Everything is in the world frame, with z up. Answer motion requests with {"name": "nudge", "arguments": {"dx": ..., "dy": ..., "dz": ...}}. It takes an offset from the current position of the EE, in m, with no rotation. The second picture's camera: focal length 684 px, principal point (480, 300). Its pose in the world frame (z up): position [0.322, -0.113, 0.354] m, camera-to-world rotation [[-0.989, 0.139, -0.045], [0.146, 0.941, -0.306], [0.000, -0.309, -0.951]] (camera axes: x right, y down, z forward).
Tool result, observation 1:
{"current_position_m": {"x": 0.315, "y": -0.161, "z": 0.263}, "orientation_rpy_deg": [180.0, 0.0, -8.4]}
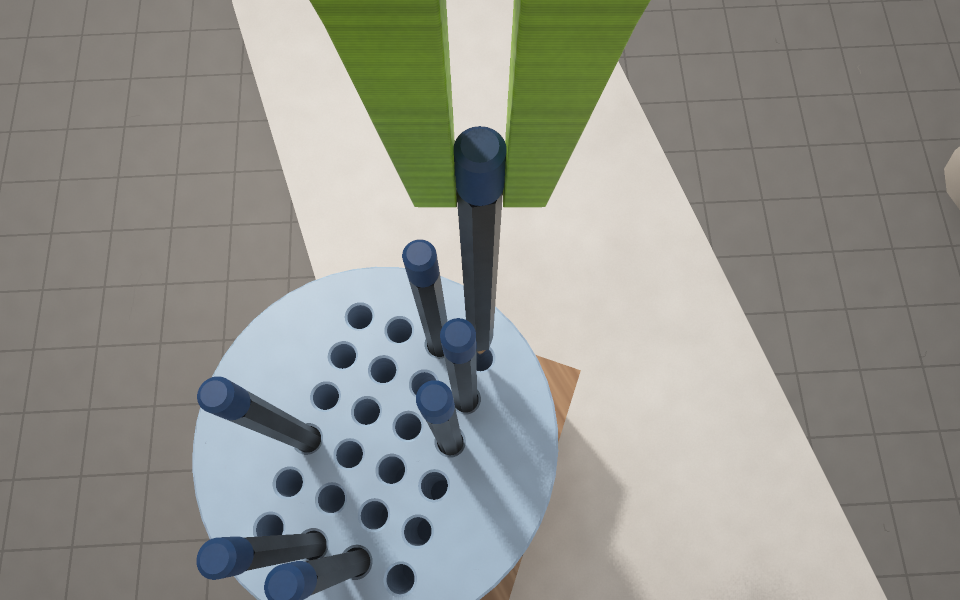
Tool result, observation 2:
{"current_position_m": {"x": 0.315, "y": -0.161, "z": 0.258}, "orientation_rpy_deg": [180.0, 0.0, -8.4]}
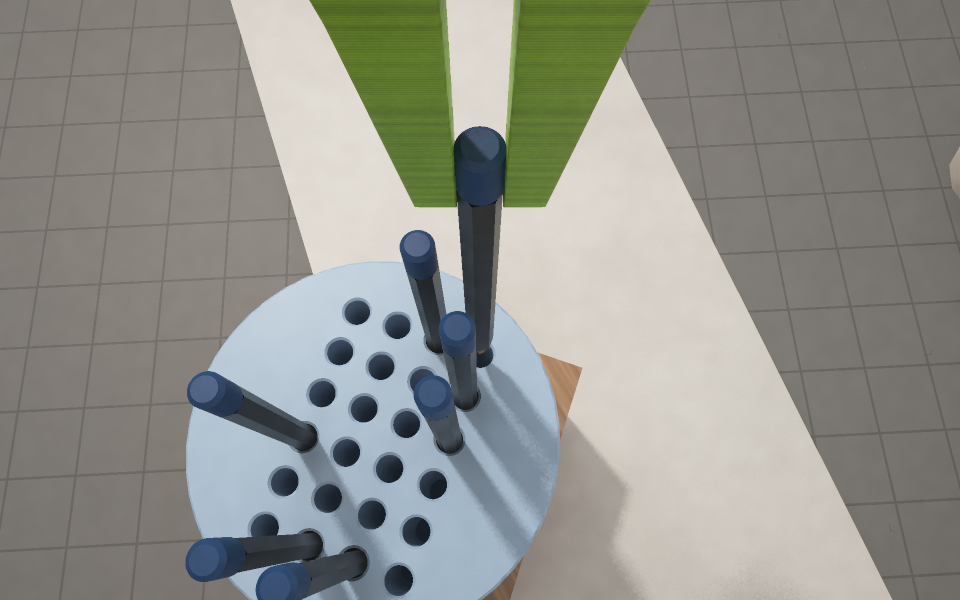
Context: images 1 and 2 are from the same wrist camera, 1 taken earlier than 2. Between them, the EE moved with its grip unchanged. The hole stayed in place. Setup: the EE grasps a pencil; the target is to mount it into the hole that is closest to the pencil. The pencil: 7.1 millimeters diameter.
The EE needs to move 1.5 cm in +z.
{"name": "nudge", "arguments": {"dx": 0.000, "dy": 0.000, "dz": 0.015}}
